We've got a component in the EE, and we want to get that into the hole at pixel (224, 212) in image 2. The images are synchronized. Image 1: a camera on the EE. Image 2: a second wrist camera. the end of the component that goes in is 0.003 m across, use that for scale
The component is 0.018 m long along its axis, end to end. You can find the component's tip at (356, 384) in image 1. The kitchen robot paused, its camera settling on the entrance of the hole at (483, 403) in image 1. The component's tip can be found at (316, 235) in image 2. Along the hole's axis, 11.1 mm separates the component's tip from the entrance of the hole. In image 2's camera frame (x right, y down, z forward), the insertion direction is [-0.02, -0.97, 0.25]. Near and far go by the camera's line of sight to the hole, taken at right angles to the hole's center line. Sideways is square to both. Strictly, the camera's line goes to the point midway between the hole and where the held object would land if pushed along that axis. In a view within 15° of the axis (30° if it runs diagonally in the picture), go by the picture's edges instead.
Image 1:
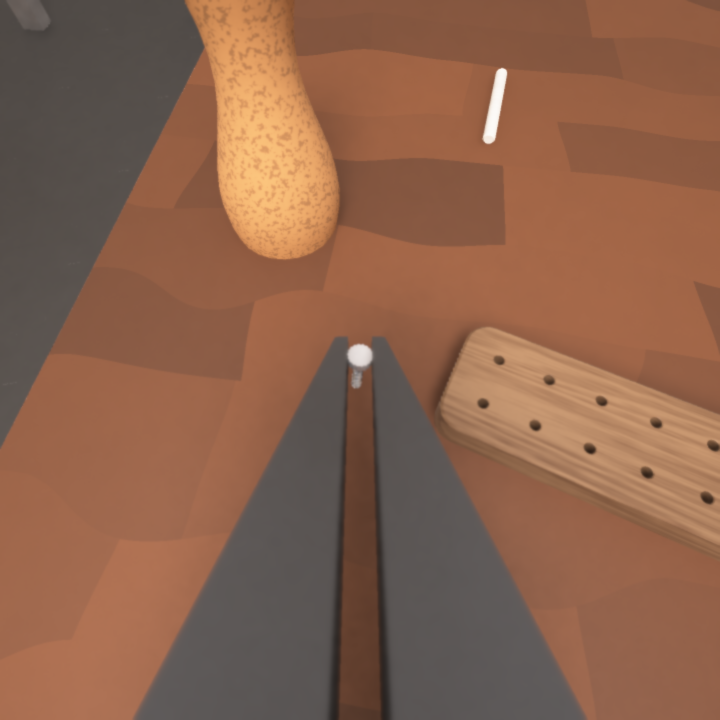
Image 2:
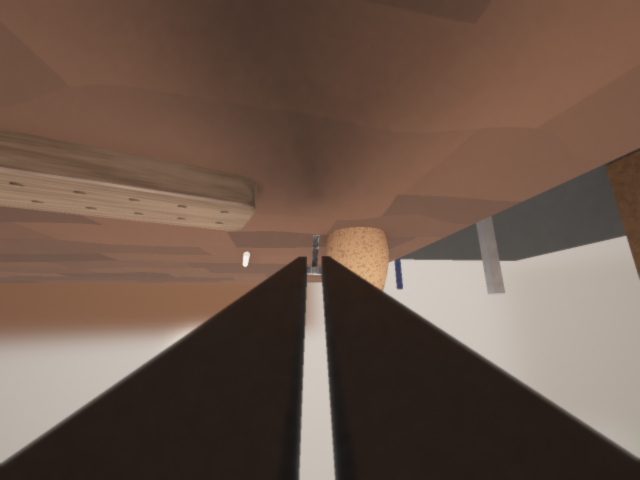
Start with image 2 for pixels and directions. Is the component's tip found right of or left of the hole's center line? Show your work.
Tip at (316, 235), hole at (224, 212)
Gap along the axis ≈ 11.1 mm
Pushed straight in, it lands at (315, 213)
Its miss has a component of 91.2 px right
Scale that way ≈ 2.14 px/mm
Offset = 91.2 / 2.14 = 42.6 mm
Answer: right
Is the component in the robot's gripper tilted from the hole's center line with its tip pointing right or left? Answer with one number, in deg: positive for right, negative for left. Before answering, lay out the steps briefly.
Tip at (316, 235)
10 mm back along its center line: (315, 256)
If it were straight, that would be at (316, 256)
The difference has a component of 1.2 px left
At about 2.14 px/mm, that's 1.2 / 2.14 = 0.6 mm
Its rear end leans asin(0.6 / 10) = 3° that way, so its tip points right
Answer: 3
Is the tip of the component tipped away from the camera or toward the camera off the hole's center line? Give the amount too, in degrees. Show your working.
If it were straight, the component would be seen about 74° from end-on
It's seen about 78° from end-on
Its rear end leans 78 - 74 = 4° away from the camera, so its tip points toward the camera
Answer: toward, 4 degrees
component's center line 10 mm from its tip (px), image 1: (358, 369)
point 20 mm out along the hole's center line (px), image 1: (500, 379)
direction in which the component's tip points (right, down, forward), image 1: [-0.07, 0.49, 0.87]
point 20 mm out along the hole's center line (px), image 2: (221, 254)
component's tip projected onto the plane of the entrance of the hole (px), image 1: (356, 396)
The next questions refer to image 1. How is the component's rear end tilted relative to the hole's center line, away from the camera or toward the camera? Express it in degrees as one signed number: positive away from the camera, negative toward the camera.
5
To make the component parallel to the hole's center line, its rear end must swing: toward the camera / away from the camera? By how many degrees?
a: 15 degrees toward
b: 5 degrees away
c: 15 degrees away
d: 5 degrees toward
d
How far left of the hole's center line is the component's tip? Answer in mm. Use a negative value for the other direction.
40.7
